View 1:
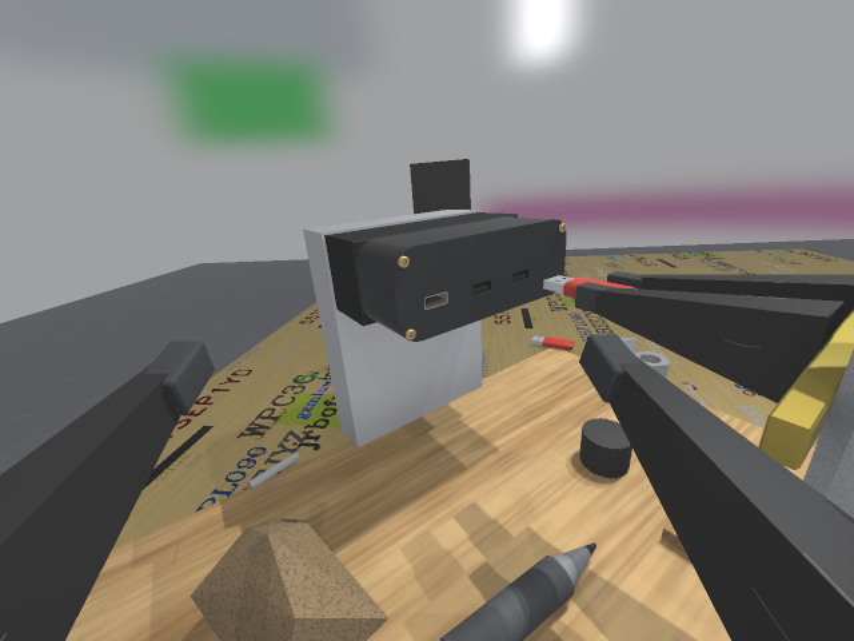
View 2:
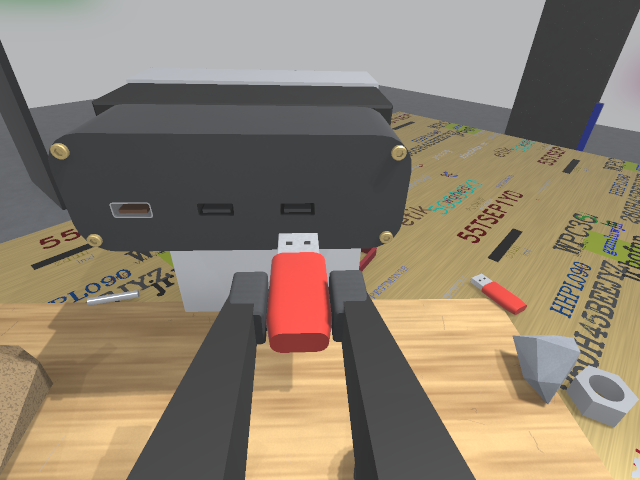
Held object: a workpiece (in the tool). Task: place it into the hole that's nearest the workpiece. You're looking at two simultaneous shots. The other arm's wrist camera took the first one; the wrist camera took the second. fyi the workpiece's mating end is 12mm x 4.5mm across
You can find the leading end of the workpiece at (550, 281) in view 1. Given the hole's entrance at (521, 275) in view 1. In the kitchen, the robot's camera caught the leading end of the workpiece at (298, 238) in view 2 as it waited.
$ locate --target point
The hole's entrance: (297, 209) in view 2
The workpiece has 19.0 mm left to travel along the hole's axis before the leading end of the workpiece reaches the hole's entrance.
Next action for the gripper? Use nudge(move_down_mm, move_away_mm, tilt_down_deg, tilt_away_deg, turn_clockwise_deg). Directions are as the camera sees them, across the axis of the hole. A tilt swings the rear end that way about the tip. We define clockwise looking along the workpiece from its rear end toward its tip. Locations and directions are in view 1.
nudge(0.0, -0.1, 0, 0, 0)
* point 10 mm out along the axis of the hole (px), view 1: (536, 278)
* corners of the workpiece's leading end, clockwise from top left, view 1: (543, 280), (558, 275), (558, 283), (542, 288)
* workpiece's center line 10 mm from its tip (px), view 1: (568, 285)
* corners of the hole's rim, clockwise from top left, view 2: (279, 203), (315, 203), (314, 215), (280, 215)
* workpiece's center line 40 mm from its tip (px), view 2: (299, 338)
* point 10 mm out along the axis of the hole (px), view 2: (297, 223)
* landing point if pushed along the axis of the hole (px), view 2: (297, 209)
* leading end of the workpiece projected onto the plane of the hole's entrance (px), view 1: (521, 275)

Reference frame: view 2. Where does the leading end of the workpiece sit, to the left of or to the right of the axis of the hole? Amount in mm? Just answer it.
right, 0.1 mm
